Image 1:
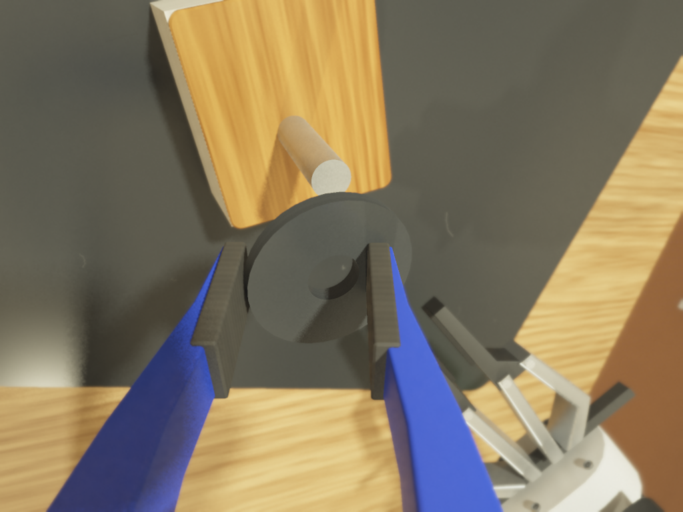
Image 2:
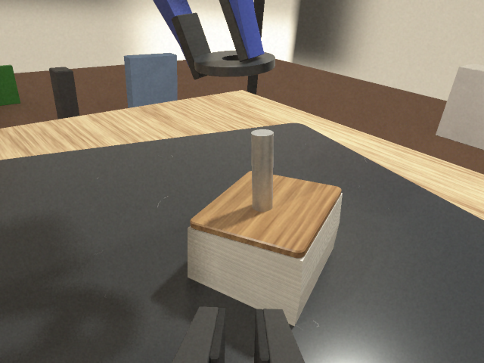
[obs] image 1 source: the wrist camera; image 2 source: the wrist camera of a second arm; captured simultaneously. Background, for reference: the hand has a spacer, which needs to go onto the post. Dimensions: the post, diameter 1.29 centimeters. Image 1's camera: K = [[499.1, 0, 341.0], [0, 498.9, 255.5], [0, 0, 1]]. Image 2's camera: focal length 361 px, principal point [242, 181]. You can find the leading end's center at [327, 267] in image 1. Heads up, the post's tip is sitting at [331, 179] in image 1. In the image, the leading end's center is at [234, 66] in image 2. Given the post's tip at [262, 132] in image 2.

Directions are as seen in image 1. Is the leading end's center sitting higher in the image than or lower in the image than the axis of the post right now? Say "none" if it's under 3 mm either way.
lower

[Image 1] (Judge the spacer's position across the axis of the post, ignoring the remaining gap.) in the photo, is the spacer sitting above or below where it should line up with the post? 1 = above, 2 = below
2

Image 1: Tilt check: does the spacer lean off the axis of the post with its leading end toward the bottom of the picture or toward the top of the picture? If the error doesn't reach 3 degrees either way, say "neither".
up

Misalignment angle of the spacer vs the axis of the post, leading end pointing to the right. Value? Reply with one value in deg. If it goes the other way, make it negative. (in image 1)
-3

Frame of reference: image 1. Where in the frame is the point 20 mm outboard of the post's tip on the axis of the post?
[353, 206]

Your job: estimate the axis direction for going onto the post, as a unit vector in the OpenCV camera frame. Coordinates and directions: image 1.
[-0.32, -0.50, 0.80]

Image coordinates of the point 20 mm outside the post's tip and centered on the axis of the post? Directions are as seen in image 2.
[262, 97]

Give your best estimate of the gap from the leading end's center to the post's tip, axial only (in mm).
37

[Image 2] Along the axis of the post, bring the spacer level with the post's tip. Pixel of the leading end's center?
[237, 132]

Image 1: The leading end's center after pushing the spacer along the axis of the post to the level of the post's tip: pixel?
[292, 206]

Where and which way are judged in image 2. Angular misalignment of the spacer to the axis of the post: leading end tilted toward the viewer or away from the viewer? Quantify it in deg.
5 degrees away

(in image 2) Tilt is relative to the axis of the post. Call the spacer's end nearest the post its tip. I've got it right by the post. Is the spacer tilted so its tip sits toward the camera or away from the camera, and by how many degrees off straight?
Tip away from the camera, 5°
